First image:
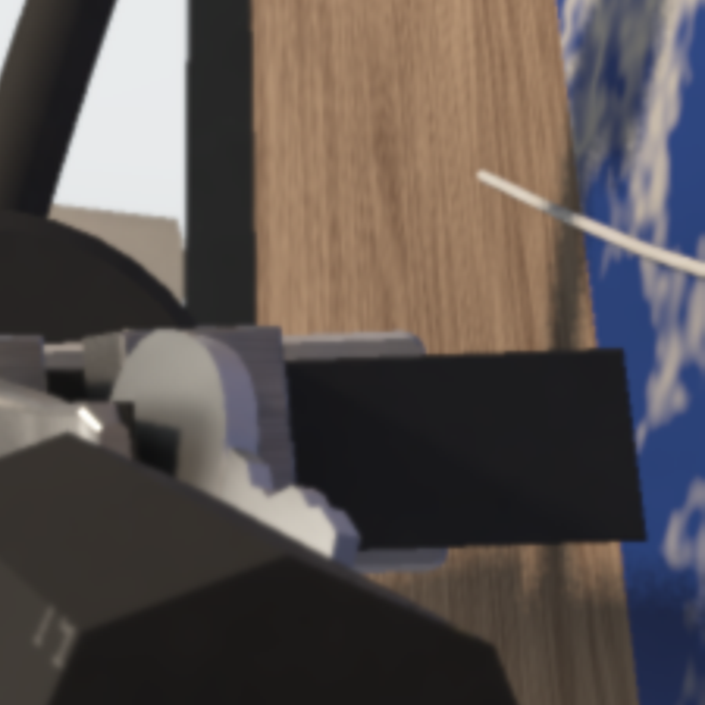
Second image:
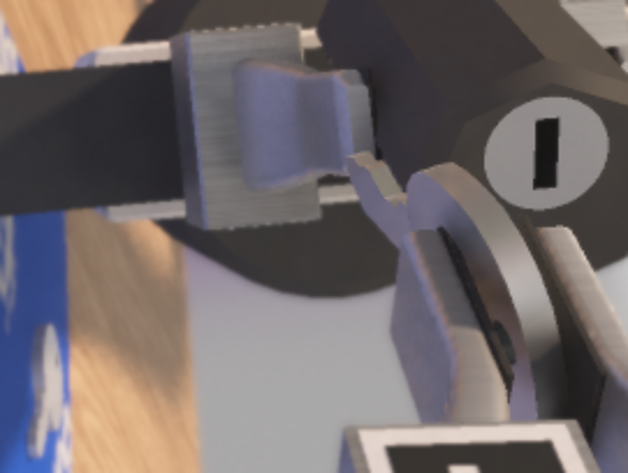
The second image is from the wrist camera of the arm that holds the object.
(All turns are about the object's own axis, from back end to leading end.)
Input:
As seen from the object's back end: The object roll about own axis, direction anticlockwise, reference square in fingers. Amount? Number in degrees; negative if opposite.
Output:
14
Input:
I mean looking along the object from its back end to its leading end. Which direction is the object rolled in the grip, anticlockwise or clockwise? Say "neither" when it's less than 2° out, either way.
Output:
Anticlockwise
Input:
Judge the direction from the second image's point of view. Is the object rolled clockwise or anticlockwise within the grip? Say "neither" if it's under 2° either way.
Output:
Anticlockwise
